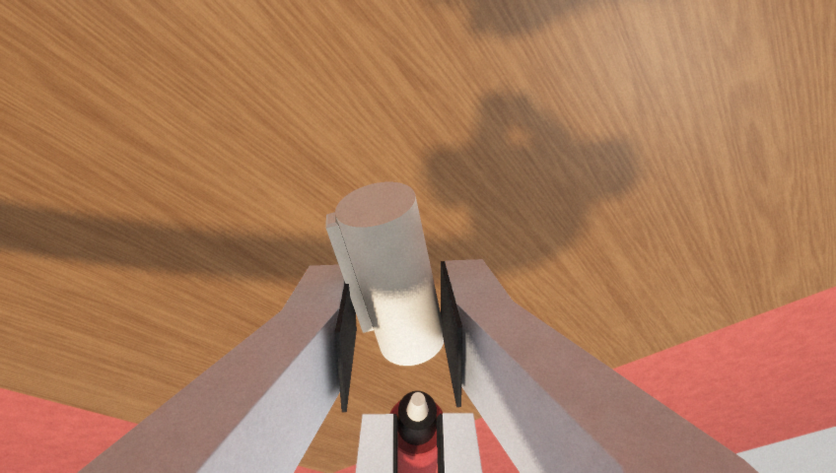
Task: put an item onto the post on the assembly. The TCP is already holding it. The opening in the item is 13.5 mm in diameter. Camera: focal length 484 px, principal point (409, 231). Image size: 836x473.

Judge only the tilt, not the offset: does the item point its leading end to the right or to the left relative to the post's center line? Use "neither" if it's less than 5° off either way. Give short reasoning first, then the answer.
Leading end at (412, 339)
30 mm back along its center line: (385, 240)
If it were straight, that would be at (413, 274)
The difference has a component of 30.9 px to the left
At about 5.07 px/mm, that's 30.9 / 5.07 = 6.1 mm
Its back end leans asin(6.1 / 30) = 12° that way, so its leading end points to the right
Answer: right
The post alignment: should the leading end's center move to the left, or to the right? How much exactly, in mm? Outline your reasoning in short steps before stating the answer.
Leading end at (412, 339), post at (418, 399)
Gap along the axis ≈ 30.9 mm
Pushed straight on, it lands at (411, 382)
Its miss has a component of 7.1 px to the left
Scale that way ≈ 3.47 px/mm
Offset = 7.1 / 3.47 = 2.0 mm
Answer: right, 2.0 mm
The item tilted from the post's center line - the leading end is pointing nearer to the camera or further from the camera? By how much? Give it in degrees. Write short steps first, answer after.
Leading end at (412, 339)
30 mm back along its center line: (385, 240)
If it were straight, that would be at (413, 274)
The difference has a component of 39.4 px further from the camera
At about 4.26 px/mm, that's 39.4 / 4.26 = 9.2 mm
Its back end leans asin(9.2 / 30) = 18° that way, so its leading end points nearer to the camera
Answer: nearer, 18°
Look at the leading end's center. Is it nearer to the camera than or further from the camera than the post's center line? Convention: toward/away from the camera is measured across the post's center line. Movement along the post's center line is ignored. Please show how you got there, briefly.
Leading end at (412, 339), post at (418, 399)
Gap along the axis ≈ 30.9 mm
Pushed straight on, it lands at (411, 382)
Its miss has a component of 16.0 px further from the camera
Scale that way ≈ 3.47 px/mm
Offset = 16.0 / 3.47 = 4.6 mm
Answer: further
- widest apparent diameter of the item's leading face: 66 px
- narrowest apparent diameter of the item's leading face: 49 px
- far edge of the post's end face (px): (418, 392)
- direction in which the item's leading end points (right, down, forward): [0.19, 0.80, 0.56]
